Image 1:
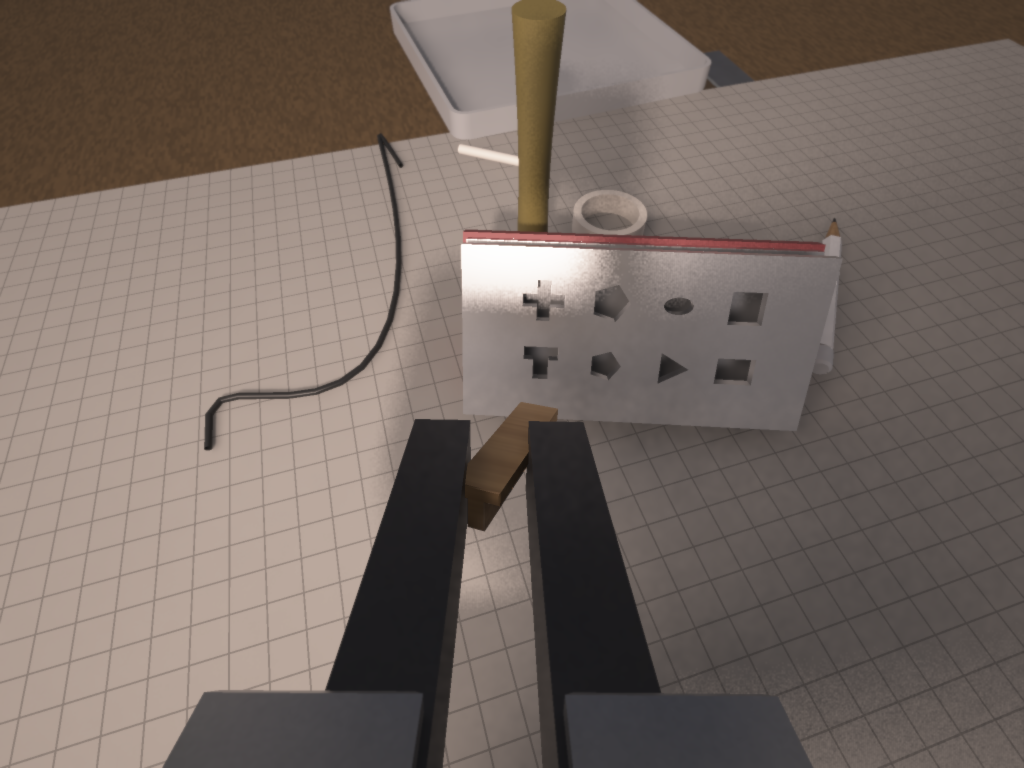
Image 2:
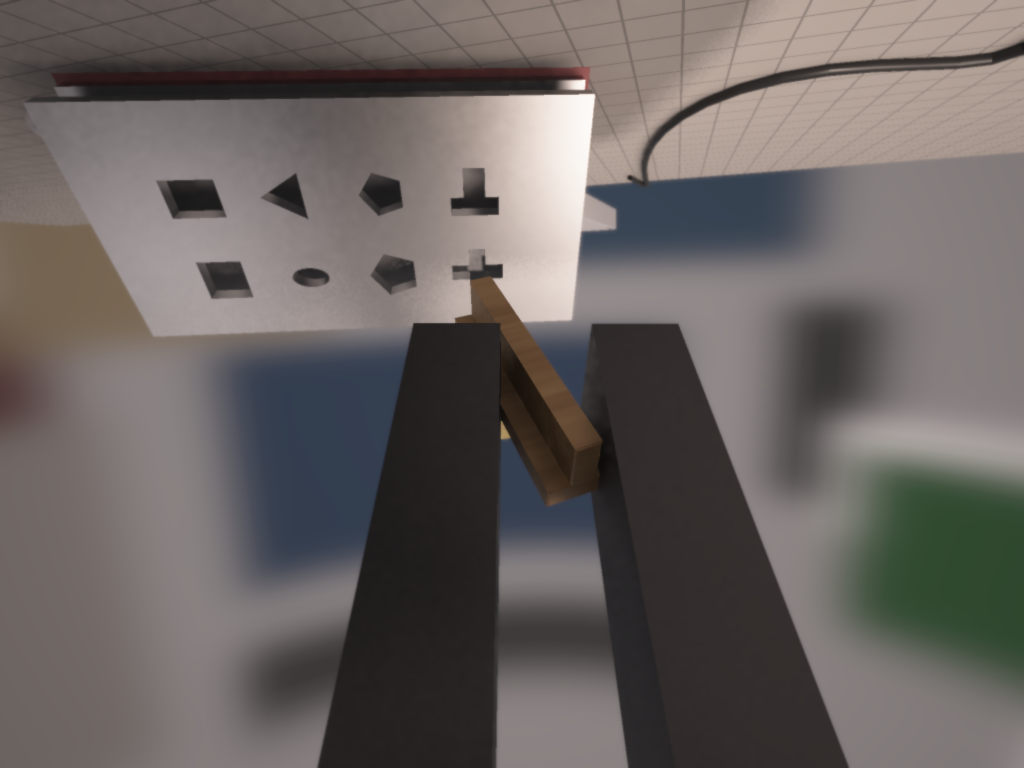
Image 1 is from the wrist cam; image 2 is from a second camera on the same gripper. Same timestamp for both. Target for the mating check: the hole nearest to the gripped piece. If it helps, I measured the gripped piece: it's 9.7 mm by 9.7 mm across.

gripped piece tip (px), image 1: [538, 422]
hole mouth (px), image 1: [540, 363]
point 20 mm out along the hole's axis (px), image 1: [539, 388]
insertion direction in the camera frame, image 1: [0.06, -0.40, 0.92]
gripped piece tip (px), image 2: [481, 302]
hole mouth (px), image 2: [474, 192]
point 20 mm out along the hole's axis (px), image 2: [476, 234]
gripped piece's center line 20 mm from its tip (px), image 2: [526, 376]
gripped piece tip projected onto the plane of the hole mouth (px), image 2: [474, 195]
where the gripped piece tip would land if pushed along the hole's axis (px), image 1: [540, 361]
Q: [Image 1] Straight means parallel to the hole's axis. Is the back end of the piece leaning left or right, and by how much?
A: Left, 17°
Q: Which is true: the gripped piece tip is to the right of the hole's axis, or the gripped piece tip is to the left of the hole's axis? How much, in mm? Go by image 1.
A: 0.0 mm
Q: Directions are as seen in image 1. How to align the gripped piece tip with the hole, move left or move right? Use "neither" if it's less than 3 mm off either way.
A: neither
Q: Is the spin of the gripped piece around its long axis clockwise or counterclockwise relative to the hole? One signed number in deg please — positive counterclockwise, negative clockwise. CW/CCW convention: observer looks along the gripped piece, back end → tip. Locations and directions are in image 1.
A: 0
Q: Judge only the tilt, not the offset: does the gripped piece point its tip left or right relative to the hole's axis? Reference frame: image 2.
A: left
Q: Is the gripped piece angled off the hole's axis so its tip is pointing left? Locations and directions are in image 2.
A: yes
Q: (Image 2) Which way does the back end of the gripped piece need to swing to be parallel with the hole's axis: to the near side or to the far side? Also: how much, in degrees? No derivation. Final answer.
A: 0°
